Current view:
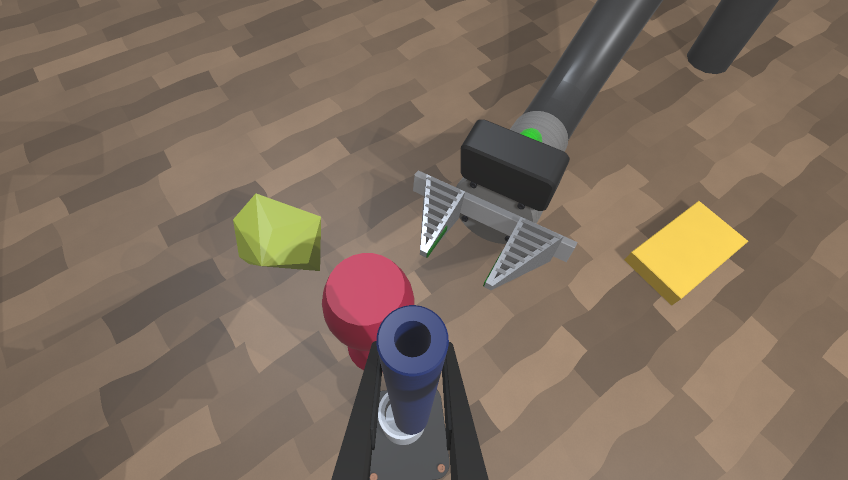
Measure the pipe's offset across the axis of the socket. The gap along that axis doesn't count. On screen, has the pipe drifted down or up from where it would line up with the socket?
Down

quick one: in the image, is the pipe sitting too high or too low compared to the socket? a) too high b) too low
b

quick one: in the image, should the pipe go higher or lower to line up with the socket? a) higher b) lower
a

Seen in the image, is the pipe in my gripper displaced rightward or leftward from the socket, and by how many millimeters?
Rightward, 5 mm
